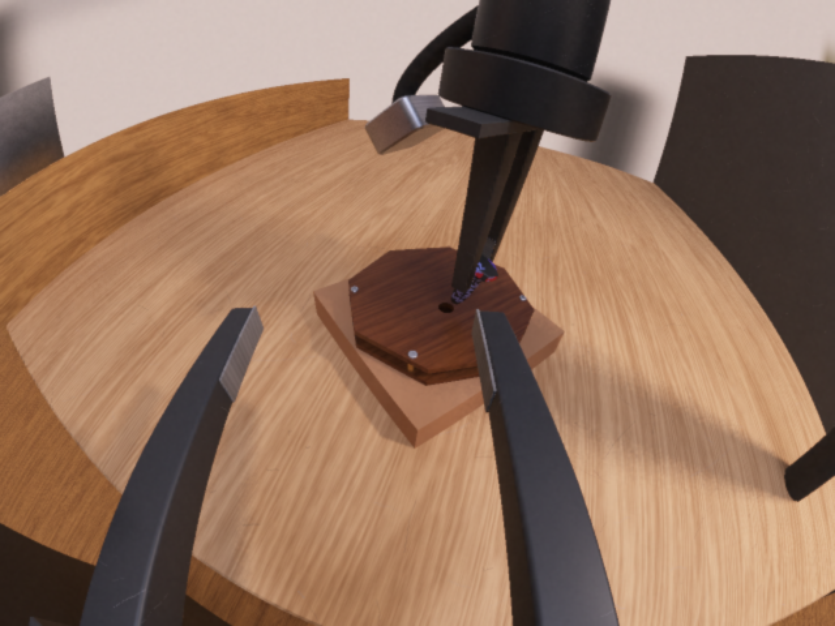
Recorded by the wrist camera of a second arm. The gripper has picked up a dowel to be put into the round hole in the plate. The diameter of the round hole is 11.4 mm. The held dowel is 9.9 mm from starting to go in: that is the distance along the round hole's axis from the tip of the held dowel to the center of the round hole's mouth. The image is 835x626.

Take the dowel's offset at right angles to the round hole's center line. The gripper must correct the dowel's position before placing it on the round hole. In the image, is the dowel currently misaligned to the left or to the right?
To the right
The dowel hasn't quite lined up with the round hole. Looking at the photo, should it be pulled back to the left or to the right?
It should be pulled back to the left.
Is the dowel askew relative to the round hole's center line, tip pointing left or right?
Left
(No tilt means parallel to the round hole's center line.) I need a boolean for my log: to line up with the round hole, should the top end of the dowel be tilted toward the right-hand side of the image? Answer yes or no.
no
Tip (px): (454,300)
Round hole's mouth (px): (446,307)
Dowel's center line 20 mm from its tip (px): (471,281)
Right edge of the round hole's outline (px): (454,309)
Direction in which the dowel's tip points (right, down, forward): [-0.45, 0.60, 0.66]
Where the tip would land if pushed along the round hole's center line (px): (452,311)
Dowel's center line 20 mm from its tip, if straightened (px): (459,276)
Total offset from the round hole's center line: 5.6 mm
